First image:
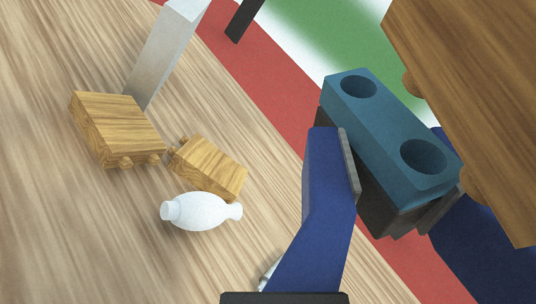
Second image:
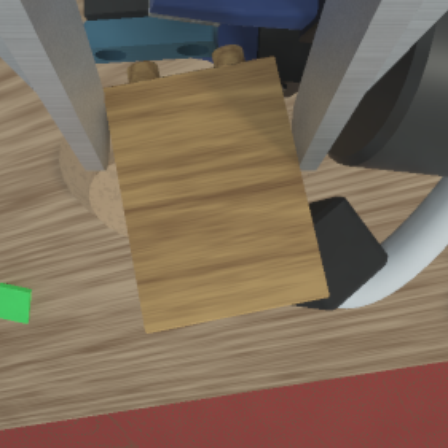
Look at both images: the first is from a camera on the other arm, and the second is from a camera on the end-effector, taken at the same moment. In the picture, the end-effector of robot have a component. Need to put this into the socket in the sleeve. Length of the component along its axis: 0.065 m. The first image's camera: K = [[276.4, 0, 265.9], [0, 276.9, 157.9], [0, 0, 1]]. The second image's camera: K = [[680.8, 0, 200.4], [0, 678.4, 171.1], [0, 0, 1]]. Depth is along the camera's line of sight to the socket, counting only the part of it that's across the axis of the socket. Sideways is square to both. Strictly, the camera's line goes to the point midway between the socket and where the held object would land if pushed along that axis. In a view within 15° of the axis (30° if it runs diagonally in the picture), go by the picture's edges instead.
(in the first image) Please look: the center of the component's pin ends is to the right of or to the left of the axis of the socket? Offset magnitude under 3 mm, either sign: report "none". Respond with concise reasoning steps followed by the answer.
Tip at (447, 130), socket at (387, 117)
Gap along the axis ≈ 3.6 mm
Pushed straight in, it lands at (436, 143)
Its miss has a component of 56.1 px to the right
Scale that way ≈ 5.34 px/mm
Offset = 56.1 / 5.34 = 10.5 mm
Final answer: Right
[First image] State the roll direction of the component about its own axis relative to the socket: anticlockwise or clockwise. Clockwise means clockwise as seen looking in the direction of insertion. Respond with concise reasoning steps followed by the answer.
Across its tip, its midline runs from (410, 71) to (493, 206)
Matched to the socket, that would run from (402, 73) to (503, 203)
So it's rolled about 8° clockwise
Final answer: Clockwise
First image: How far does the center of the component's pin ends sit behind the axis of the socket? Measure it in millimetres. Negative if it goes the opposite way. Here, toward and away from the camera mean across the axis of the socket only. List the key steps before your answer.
The first image: tip at (447, 130), socket at (387, 117)
The second image: tip at (184, 58), socket at (151, 52)
Let g be the gap along the axis, d the offset away from the first image's camera, and s the offset to the right in the first image
s ≈ 10.5 mm
In the first image it looks 1.7 mm out along the axis: 0.78 g + 0.62 d - 0.07 s = 1.7
In the second image it looks 1.2 mm out along the axis: 0.94 g - 0.25 d - 0.23 s = 1.2
Solving: g = 3.7 mm, d = -0.7 mm
Final answer: -0.7
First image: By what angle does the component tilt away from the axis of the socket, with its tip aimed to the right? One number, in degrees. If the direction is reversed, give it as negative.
-9
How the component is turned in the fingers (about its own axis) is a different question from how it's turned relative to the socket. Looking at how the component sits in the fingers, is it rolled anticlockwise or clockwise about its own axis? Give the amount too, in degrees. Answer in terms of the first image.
0°
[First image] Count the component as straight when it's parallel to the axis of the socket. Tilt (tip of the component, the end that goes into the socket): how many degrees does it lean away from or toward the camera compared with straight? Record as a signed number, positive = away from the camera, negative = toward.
5°
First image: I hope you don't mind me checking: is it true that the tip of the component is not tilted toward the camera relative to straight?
Yes
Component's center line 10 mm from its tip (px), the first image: (491, 94)
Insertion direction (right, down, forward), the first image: [-0.03, 0.61, 0.79]
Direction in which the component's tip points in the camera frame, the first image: [-0.10, 0.46, 0.88]
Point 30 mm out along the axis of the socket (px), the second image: (151, 165)
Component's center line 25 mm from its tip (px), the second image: (203, 152)
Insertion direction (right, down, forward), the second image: [-0.01, -0.99, 0.17]
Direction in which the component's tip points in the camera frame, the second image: [-0.19, -0.96, 0.19]
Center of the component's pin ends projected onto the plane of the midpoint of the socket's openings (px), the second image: (184, 44)
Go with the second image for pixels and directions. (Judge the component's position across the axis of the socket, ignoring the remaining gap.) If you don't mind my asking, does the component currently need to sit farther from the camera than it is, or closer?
farther
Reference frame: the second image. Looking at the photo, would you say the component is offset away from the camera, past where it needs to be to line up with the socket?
No
